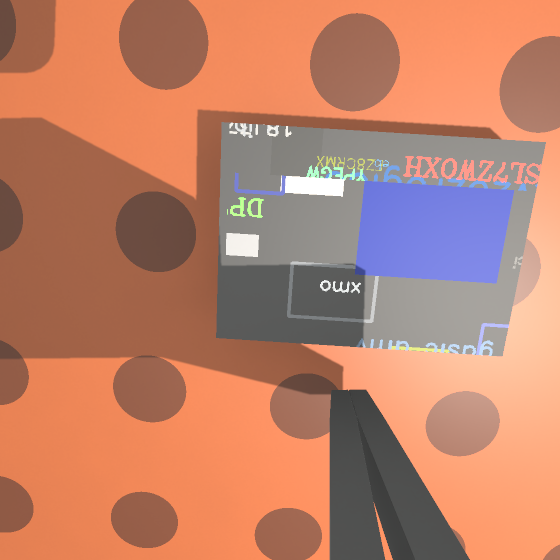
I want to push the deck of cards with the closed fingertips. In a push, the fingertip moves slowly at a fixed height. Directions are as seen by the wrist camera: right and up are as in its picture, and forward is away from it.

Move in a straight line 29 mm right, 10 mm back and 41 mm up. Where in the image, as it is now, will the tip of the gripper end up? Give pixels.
(458, 269)

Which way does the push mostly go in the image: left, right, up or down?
up

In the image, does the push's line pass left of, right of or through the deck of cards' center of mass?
Right of it

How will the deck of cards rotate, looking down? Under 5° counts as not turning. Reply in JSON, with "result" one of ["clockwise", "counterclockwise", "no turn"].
{"result": "counterclockwise"}
